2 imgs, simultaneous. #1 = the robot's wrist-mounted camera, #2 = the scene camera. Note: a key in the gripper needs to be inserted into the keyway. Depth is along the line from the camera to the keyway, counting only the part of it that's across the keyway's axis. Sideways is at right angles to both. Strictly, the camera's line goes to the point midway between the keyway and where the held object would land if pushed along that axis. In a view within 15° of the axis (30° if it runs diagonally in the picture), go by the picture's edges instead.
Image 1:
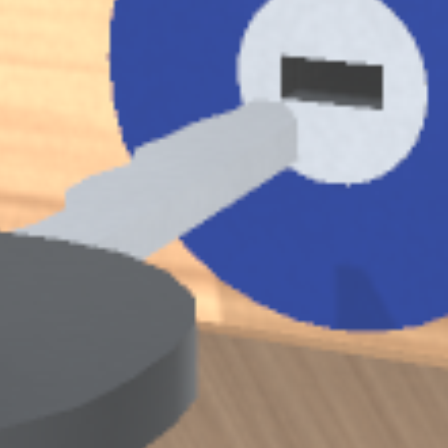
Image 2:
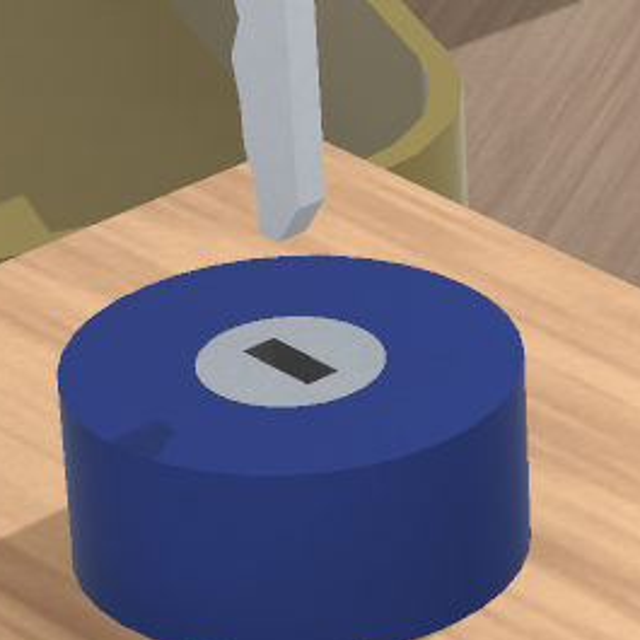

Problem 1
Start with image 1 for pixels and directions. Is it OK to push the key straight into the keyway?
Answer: Yes. It's lined up and straight, so guide it straight in.

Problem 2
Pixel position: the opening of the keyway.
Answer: [331, 82]

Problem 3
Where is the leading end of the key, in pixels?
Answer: [269, 120]

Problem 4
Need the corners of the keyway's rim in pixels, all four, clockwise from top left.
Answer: [280, 55], [382, 65], [382, 110], [281, 98]

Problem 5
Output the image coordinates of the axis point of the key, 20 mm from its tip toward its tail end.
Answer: [107, 218]

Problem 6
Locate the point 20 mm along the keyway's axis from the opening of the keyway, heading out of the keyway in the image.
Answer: [185, 169]

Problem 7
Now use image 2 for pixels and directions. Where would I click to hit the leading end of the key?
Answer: [282, 231]

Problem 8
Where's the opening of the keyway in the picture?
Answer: [290, 361]

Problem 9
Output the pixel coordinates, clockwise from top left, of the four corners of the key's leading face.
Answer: [259, 233], [287, 221], [306, 230], [278, 242]

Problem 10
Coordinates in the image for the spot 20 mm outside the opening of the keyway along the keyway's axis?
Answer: [273, 72]

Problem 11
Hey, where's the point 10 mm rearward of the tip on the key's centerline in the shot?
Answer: [273, 85]

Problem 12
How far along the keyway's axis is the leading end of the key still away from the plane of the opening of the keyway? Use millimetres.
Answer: 9.2 mm

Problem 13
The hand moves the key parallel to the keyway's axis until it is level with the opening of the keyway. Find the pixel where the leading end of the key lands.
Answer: [290, 361]

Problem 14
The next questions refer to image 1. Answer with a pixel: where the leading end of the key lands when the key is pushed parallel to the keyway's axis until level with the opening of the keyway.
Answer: [332, 82]
